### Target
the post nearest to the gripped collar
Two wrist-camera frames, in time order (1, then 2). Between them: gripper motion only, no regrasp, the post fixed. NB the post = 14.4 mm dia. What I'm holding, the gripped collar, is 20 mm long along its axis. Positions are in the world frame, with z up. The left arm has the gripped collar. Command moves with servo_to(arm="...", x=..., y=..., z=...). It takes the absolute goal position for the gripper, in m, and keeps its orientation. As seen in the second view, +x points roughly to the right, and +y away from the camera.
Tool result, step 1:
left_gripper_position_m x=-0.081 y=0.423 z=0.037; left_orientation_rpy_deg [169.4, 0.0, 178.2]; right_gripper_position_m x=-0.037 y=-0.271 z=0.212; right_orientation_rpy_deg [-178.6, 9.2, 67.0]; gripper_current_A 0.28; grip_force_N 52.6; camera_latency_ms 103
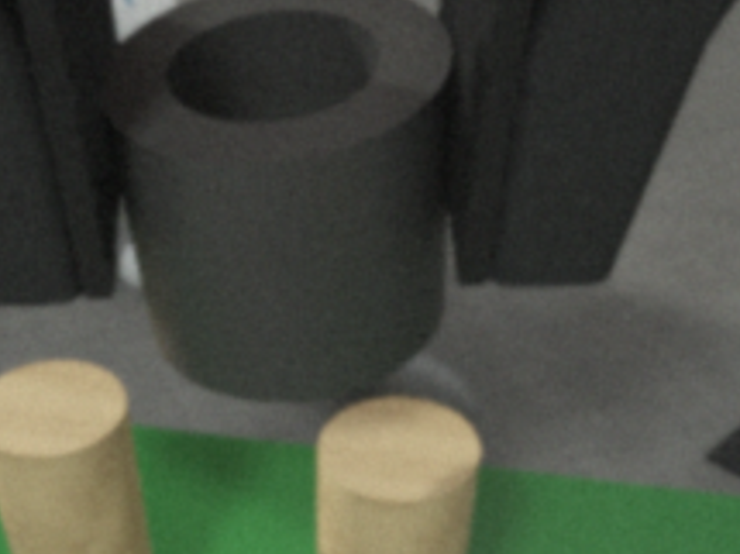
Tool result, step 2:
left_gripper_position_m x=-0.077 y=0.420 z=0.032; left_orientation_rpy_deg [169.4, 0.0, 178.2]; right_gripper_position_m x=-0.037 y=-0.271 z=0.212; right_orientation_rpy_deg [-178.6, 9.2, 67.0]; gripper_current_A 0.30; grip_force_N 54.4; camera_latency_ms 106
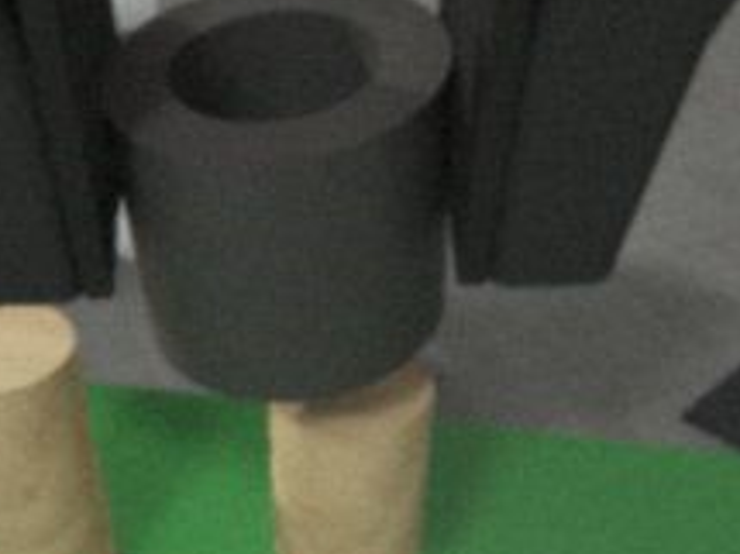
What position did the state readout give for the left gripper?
x=-0.077 y=0.420 z=0.032
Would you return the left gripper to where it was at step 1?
servo_to(arm="left", x=-0.081, y=0.423, z=0.037)
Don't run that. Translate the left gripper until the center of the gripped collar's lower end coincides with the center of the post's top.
servo_to(arm="left", x=-0.072, y=0.419, z=0.025)
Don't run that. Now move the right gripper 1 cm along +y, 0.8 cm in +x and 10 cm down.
servo_to(arm="right", x=-0.029, y=-0.261, z=0.112)
